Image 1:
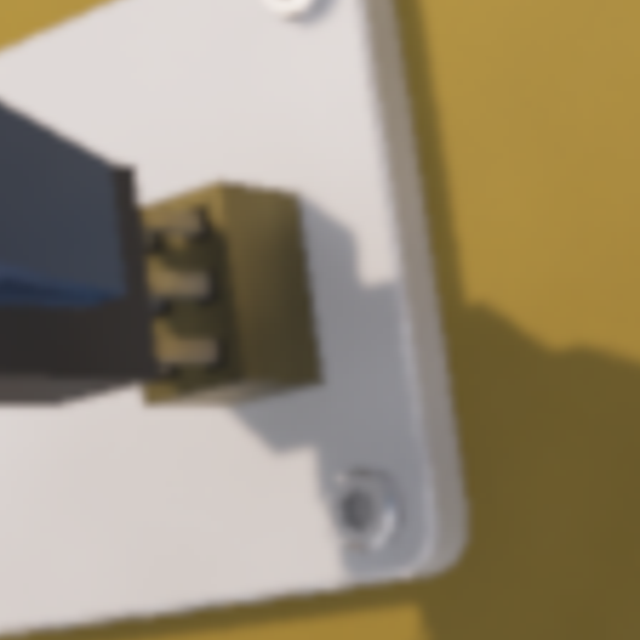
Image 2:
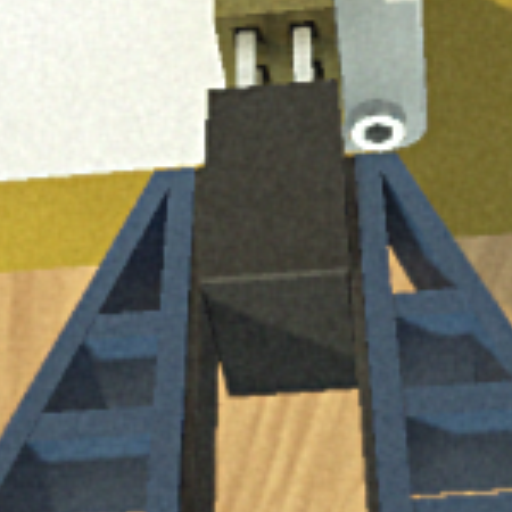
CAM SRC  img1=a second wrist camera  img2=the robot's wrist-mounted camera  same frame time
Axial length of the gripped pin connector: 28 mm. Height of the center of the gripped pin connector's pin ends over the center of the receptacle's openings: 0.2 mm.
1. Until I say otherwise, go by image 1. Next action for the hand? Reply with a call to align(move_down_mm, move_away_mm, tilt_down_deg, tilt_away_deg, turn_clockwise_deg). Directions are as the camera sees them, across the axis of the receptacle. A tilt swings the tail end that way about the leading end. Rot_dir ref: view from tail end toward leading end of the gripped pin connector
align(0.0, -0.1, 0, 0, 0)
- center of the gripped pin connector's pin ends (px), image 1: (177, 294)
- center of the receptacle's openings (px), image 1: (180, 294)
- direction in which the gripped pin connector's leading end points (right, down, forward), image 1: [0.63, 0.02, 0.77]
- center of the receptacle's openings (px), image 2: (281, 73)
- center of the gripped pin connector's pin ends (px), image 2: (280, 74)
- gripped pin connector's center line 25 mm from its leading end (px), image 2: (284, 303)
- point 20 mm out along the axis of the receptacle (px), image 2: (285, 249)
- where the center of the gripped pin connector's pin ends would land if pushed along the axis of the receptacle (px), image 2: (280, 73)
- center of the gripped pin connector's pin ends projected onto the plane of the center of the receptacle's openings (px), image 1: (179, 294)
